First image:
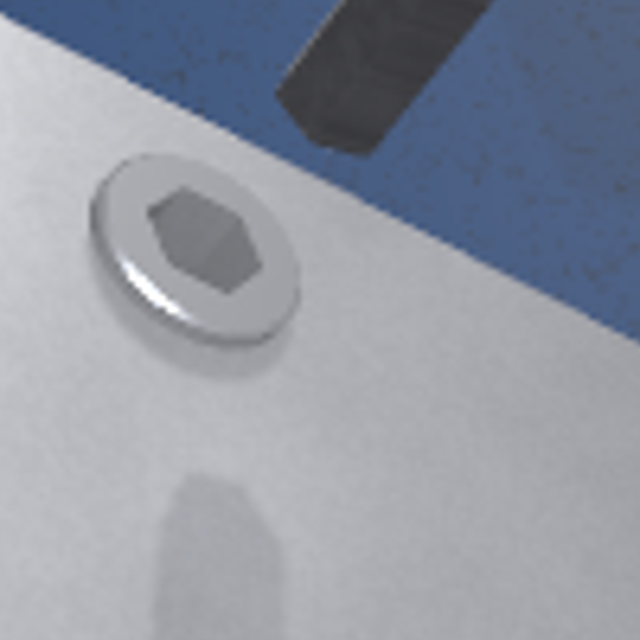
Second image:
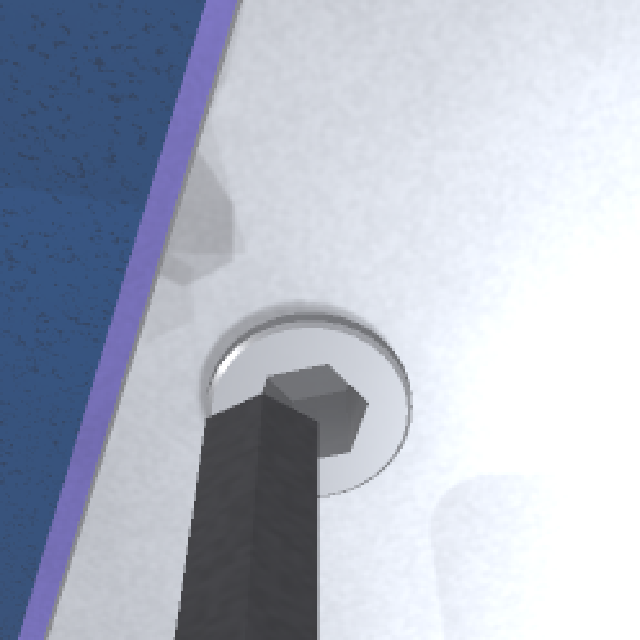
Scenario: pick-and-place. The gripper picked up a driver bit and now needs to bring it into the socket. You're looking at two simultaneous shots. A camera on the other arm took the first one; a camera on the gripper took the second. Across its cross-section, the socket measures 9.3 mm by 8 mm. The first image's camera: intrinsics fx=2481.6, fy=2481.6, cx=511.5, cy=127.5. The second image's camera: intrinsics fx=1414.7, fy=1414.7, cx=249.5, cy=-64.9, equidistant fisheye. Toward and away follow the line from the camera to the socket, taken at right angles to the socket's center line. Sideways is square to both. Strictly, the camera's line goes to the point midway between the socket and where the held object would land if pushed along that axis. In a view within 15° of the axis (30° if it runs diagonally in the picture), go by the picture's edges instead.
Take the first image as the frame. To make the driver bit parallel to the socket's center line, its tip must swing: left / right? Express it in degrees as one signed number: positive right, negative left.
-1
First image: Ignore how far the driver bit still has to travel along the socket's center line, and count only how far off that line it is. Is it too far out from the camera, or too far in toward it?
Too far out from the camera, 4.9 mm.
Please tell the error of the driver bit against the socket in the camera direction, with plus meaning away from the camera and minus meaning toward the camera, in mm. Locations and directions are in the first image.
+4.9 mm
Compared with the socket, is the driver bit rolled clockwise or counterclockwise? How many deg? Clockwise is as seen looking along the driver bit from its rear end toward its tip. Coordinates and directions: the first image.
Counterclockwise, 16°
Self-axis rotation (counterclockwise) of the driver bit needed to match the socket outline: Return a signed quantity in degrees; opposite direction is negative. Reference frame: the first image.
-16
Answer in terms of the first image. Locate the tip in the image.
(326,114)
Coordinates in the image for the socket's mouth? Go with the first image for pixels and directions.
(205,239)
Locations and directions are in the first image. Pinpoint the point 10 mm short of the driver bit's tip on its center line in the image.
(403,15)
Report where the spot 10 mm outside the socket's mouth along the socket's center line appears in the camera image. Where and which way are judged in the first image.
(281,146)
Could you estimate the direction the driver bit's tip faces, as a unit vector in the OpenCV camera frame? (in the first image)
[-0.54, 0.65, 0.54]
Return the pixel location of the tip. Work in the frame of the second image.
(261,443)
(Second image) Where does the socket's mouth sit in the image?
(309,414)
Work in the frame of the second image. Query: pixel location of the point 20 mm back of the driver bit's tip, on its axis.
(249,624)
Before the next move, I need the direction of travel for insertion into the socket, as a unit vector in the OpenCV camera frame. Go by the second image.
[0.03, -0.16, 0.99]
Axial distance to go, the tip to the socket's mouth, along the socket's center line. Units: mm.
10.9 mm
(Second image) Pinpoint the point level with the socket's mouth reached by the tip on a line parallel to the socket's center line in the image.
(265,372)
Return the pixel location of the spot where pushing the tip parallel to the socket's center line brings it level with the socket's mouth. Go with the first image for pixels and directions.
(244,214)
